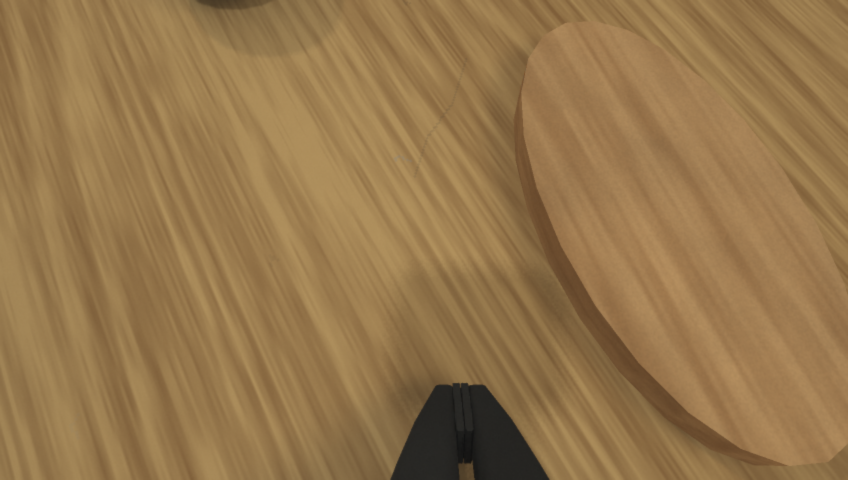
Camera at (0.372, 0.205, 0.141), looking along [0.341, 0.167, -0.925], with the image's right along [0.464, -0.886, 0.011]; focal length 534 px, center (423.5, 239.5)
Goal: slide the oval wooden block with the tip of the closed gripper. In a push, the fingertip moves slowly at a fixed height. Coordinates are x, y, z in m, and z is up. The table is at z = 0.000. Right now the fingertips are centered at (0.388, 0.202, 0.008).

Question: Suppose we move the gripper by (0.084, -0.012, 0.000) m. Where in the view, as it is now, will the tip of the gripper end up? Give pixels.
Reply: (622, 151)

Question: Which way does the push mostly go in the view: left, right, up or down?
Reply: up

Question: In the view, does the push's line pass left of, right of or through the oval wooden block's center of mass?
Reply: Left of it

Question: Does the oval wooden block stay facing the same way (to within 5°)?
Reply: No
